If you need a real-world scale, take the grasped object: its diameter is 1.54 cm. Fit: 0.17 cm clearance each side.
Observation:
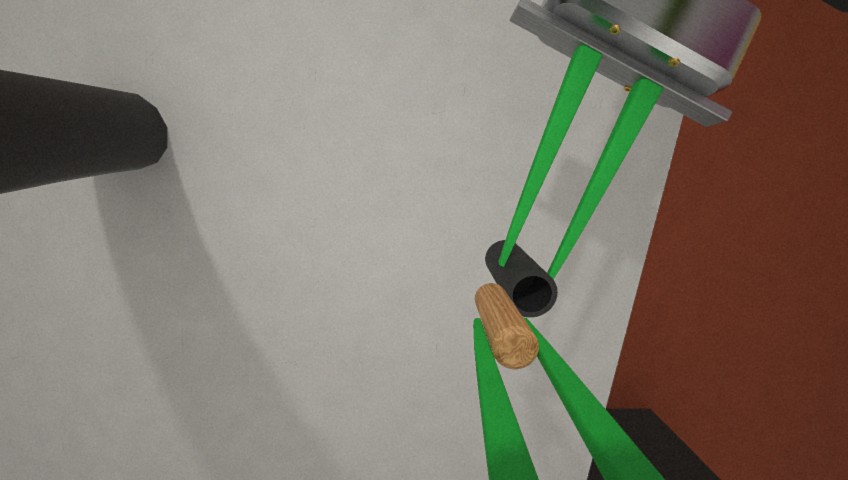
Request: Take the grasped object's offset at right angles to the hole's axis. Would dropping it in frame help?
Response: No

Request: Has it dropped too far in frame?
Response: Yes

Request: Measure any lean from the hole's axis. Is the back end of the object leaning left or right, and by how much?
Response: Left, 2°

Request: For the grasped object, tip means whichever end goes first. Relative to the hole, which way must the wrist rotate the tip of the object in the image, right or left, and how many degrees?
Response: Left, 2 degrees

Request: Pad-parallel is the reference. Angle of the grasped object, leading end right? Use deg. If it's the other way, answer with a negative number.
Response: 2

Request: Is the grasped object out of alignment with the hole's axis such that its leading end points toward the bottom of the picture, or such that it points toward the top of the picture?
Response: Down

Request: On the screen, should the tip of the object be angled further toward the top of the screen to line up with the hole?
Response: Yes

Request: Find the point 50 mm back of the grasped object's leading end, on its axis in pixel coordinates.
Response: (512, 342)

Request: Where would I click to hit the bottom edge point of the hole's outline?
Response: (530, 312)

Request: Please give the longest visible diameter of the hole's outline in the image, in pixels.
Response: 40 px

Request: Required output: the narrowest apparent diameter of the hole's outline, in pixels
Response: 36 px

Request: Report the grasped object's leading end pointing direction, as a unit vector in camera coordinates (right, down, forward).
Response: [0.05, -0.16, 0.99]

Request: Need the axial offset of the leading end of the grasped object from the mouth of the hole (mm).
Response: 0.7 mm

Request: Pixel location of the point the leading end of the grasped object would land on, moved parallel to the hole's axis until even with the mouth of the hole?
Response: (489, 296)

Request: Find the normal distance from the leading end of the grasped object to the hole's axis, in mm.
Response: 20.3 mm
